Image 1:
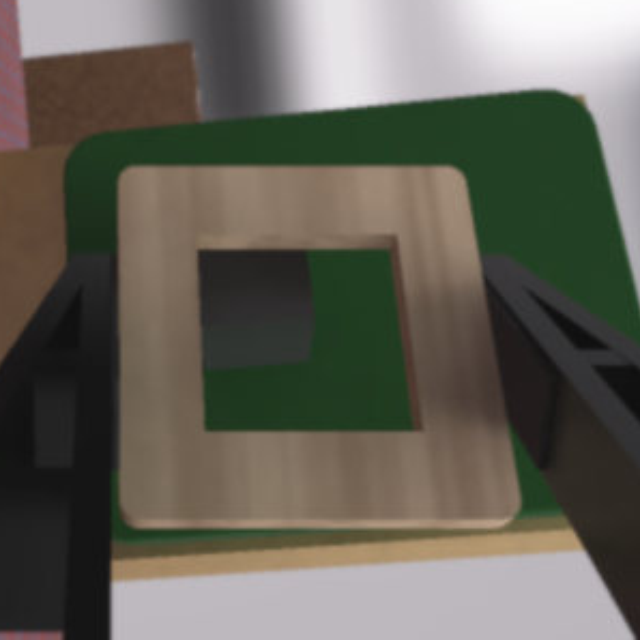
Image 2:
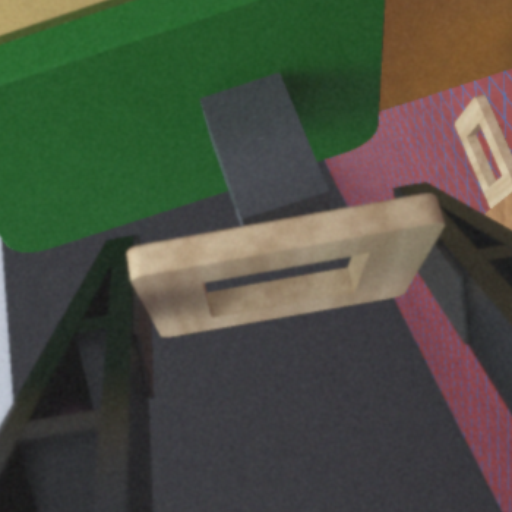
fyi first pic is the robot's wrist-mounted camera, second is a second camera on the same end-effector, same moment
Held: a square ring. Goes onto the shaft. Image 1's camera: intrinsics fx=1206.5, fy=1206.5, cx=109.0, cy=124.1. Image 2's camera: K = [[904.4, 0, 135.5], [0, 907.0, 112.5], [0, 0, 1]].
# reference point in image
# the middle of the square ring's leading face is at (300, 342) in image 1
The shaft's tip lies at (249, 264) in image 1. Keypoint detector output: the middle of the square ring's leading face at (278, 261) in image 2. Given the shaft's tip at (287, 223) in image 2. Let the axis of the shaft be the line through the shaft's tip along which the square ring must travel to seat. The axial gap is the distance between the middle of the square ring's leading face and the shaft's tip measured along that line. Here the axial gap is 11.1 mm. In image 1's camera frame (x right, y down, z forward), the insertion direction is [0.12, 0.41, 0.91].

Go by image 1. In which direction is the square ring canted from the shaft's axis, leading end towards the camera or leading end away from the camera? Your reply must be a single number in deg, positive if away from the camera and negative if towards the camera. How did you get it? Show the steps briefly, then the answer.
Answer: Leading end at (300, 342)
10 mm back along its center line: (312, 308)
If it were straight, that would be at (302, 319)
The difference has a component of 11.7 px away from the camera
At about 8.98 px/mm, that's 11.7 / 8.98 = 1.3 mm
Its tail end leans asin(1.3 / 10) = 7° that way, so its leading end points towards the camera
Answer: -7
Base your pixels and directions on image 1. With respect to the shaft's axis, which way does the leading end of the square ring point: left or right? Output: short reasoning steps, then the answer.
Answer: Leading end at (300, 342)
10 mm back along its center line: (312, 308)
If it were straight, that would be at (302, 319)
The difference has a component of 10.1 px right
At about 9.32 px/mm, that's 10.1 / 9.32 = 1.1 mm
Its tail end leans asin(1.1 / 10) = 6° that way, so its leading end points left
Answer: Left
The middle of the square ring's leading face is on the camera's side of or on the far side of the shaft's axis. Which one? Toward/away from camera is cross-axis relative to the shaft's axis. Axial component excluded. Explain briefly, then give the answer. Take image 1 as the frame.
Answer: Image 1: leading end at (300, 342), shaft at (249, 264)
Image 2: leading end at (278, 261), shaft at (287, 223)
Let g be the gap along the axis, d the offset away from image 1's camera, and s the offset to the right in image 1
s ≈ 6.3 mm
In image 1 it looks -9.2 mm out along the axis: 0.3 g + 0.95 d - 0.06 s = -9.2
In image 2 it looks 4.9 mm out along the axis: 0.92 g + 0.38 d - 0.08 s = 4.9
Solving: g = 11.2 mm, d = -12.8 mm
Answer: Camera's side
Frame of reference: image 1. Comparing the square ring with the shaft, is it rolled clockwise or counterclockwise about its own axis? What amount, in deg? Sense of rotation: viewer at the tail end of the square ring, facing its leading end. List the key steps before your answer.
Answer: Across its leading end, its midline runs from (118, 342) to (481, 342)
Matched to the shaft, that would run from (119, 350) to (479, 334)
So it's rolled about 3° clockwise
Answer: Clockwise, 3°
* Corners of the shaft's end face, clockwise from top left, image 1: (186, 214), (300, 204), (315, 316), (195, 326)
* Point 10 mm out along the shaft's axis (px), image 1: (248, 239)
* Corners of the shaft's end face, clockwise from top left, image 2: (241, 219), (329, 191), (330, 227), (250, 253)
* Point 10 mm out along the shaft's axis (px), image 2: (307, 275)
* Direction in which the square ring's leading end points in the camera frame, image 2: [-0.14, -0.89, 0.43]
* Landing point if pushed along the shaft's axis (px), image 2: (255, 199)
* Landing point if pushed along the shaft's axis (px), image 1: (297, 364)
